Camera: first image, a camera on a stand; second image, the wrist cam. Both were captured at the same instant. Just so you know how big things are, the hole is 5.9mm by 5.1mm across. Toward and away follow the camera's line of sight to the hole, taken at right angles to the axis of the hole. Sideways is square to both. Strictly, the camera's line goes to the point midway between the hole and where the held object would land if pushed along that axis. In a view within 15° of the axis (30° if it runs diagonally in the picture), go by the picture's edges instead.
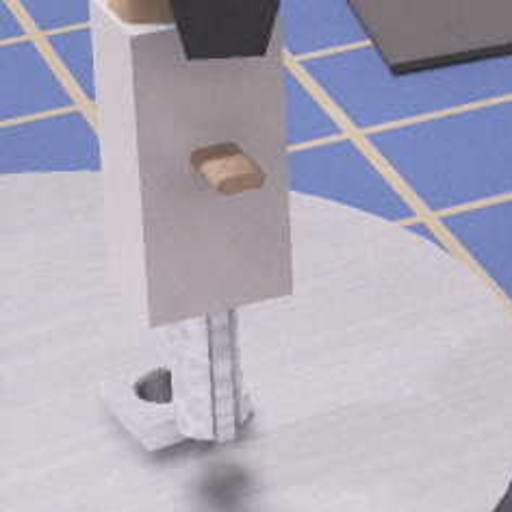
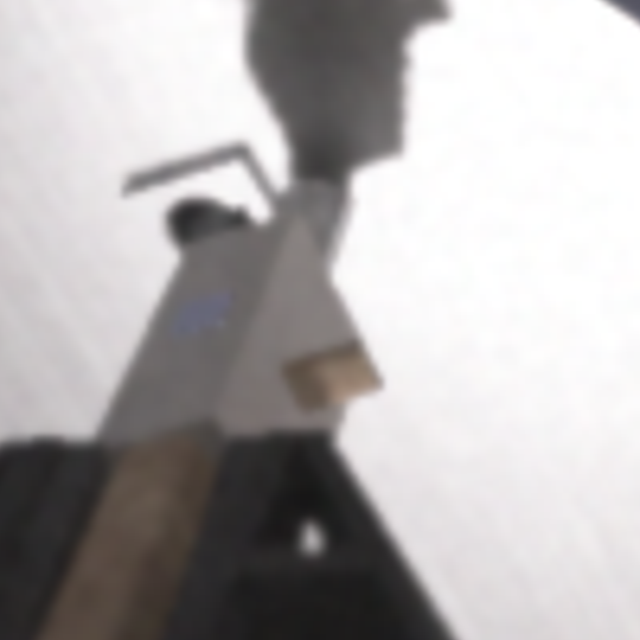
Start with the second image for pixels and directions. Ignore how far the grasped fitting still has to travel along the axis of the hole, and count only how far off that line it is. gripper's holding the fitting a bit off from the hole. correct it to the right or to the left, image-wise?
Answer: to the left
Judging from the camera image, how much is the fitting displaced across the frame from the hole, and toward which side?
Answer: 6.0 mm toward the right
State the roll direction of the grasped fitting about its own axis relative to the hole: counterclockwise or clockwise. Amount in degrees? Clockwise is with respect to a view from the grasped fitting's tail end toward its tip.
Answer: Clockwise, 1 deg
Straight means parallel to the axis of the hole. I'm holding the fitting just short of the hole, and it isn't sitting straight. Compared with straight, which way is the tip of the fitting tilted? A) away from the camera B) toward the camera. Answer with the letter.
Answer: A
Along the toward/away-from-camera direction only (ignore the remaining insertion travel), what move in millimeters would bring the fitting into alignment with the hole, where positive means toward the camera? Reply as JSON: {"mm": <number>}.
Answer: {"mm": -5.3}
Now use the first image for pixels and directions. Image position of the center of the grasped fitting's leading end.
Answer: x=209, y=422
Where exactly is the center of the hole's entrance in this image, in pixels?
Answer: x=173, y=383
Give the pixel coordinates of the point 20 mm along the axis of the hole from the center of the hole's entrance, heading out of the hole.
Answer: x=133, y=132
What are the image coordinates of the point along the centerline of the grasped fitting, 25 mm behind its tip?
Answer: x=190, y=99
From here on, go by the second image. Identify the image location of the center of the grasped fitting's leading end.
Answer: x=311, y=207
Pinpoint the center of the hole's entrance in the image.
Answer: x=204, y=229
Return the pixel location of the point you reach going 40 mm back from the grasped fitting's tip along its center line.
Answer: x=154, y=611
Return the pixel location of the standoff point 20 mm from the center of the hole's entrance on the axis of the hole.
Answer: x=117, y=425
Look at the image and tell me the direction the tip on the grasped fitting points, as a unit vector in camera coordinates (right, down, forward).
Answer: [0.02, -0.44, 0.90]
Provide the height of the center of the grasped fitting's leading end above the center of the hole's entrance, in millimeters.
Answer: 0.6 mm
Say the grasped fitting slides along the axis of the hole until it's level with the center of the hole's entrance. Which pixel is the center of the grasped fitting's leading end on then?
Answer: x=313, y=202
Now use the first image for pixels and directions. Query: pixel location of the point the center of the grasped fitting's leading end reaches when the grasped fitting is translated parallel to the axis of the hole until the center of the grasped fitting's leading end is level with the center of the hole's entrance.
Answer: x=210, y=429
